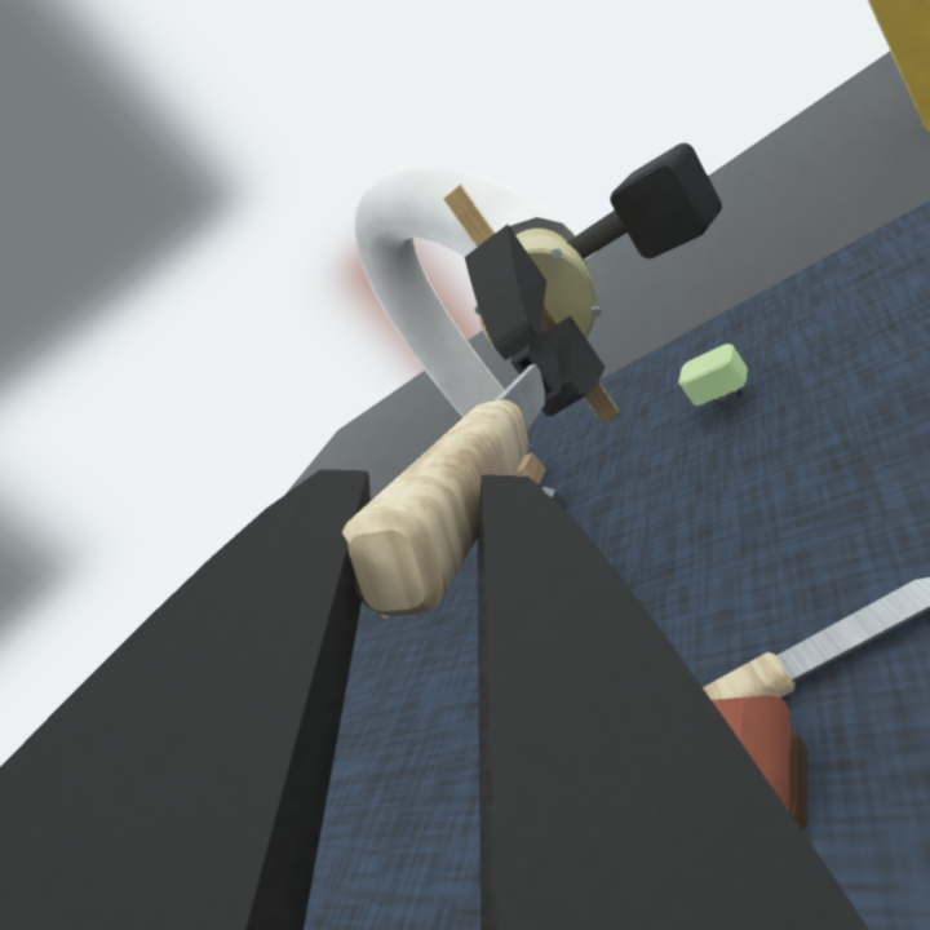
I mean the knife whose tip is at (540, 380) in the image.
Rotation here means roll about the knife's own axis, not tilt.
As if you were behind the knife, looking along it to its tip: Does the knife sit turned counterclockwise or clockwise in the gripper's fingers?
Counterclockwise
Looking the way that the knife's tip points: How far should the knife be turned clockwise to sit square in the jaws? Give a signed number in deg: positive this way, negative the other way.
17
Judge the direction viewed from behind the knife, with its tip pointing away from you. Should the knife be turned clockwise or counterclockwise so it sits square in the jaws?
Clockwise
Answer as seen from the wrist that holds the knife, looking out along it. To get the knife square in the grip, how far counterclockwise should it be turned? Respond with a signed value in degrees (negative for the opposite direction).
-17
